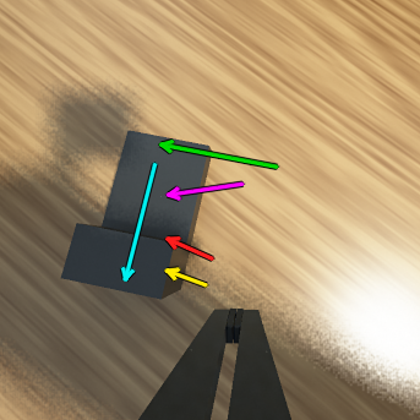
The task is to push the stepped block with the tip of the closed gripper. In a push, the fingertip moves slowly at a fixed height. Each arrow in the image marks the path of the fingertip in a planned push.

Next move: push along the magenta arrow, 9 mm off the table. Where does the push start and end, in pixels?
From (242, 184) to (168, 194)

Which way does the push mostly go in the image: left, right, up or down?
left

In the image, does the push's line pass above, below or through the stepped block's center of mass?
Above it

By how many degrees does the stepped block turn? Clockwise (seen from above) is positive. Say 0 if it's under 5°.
-24
